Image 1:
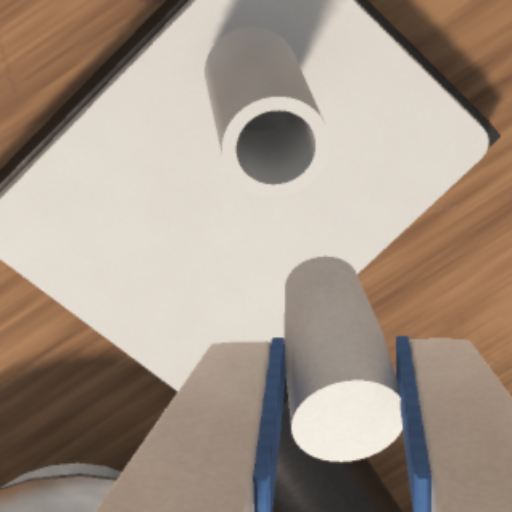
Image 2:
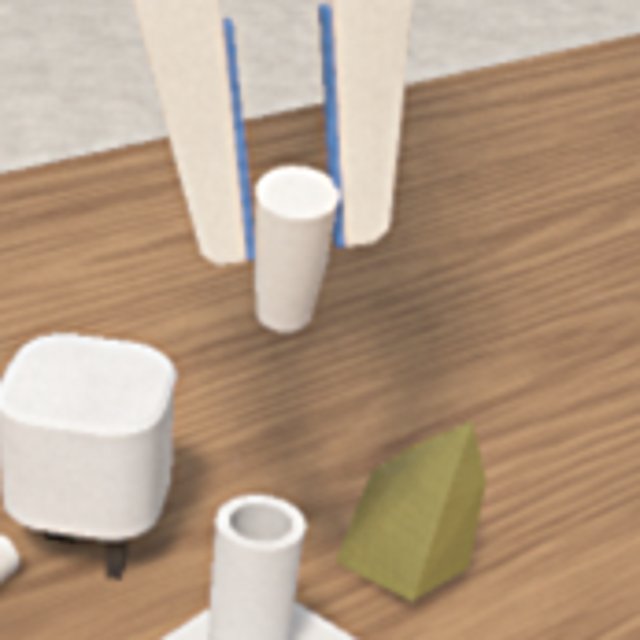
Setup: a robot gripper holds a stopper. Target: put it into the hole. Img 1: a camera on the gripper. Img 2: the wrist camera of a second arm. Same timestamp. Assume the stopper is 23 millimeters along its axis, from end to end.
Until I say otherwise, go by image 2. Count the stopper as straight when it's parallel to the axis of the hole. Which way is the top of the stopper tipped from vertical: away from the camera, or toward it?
toward
